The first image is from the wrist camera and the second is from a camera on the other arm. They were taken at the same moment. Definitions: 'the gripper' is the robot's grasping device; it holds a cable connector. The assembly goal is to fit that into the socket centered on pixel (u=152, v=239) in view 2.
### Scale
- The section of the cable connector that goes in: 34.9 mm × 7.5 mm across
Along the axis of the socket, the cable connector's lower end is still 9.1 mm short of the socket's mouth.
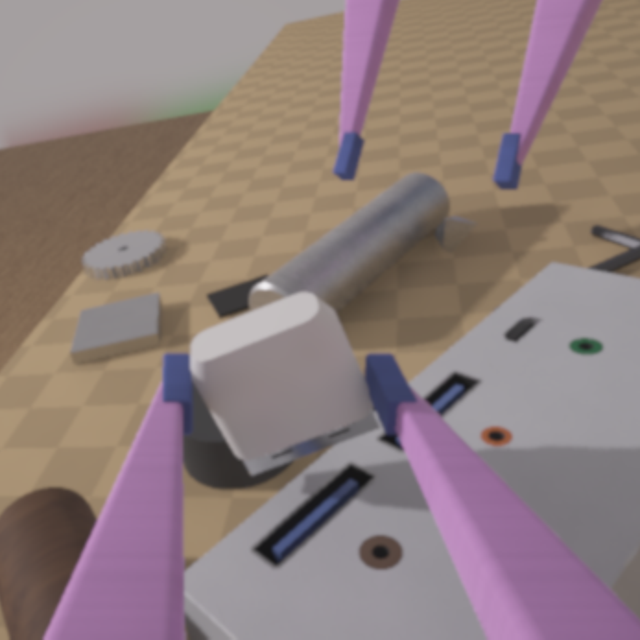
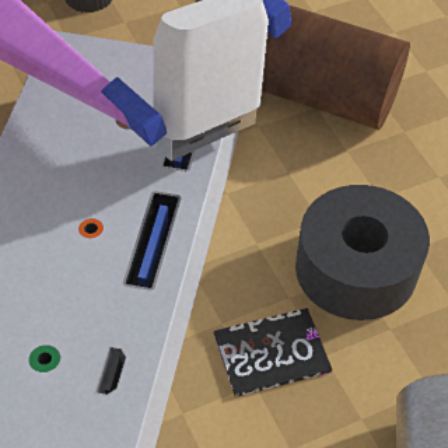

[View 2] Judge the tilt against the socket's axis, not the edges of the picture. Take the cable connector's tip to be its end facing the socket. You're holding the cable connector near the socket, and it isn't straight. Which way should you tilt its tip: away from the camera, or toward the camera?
away
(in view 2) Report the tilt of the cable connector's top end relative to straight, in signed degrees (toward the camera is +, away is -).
-13°
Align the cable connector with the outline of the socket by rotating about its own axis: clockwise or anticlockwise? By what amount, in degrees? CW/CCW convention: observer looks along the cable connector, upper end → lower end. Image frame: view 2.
37 degrees anticlockwise
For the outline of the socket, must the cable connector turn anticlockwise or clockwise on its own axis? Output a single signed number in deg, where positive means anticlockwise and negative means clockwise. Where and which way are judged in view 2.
37
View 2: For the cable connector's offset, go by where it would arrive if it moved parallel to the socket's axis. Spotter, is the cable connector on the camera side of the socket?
No
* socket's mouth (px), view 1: (430, 409)
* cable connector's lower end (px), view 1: (312, 441)
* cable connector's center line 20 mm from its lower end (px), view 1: (284, 387)
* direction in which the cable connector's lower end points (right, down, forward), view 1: [0.42, 0.81, 0.41]
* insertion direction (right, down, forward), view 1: [0.25, 0.92, 0.30]
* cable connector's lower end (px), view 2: (207, 136)
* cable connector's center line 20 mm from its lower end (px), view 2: (209, 77)
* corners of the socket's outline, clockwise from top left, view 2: (154, 192), (179, 197), (151, 288), (124, 284)
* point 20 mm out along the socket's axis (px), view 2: (148, 194)
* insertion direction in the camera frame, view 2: [-0.02, 0.48, 0.88]
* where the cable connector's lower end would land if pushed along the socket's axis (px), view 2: (207, 157)
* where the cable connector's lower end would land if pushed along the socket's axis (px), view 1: (318, 470)
